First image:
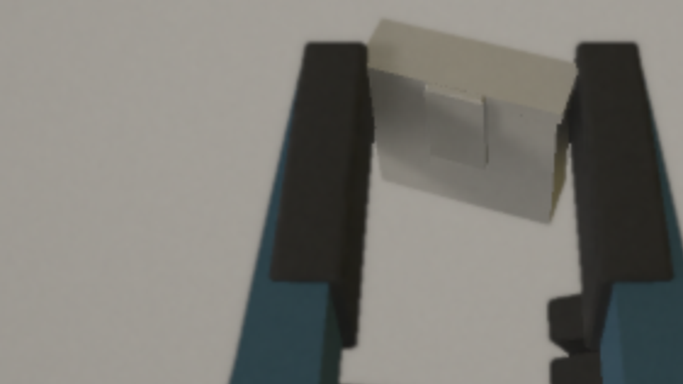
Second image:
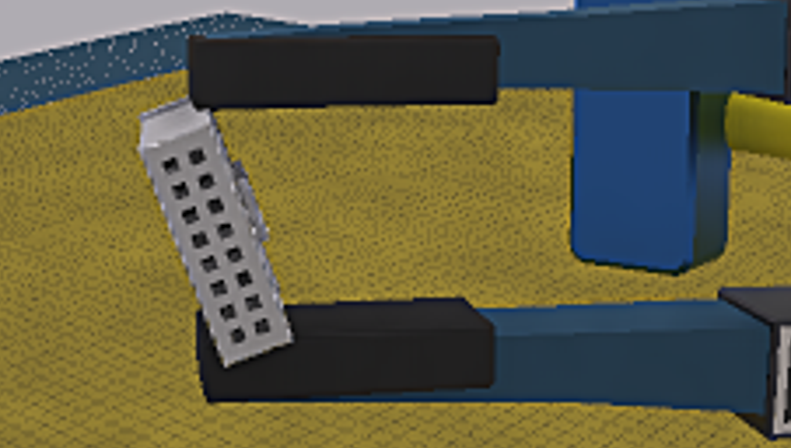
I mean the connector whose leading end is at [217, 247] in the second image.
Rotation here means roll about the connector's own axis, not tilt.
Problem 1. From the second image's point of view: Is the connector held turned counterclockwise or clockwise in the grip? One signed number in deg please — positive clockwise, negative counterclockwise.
-19.0
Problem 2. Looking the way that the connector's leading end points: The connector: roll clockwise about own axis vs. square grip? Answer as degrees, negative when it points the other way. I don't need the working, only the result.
19.0
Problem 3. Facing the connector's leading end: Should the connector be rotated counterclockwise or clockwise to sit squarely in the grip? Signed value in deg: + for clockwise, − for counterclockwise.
19.0
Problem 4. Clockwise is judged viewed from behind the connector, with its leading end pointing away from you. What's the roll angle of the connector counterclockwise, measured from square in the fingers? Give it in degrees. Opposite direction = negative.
-19.0
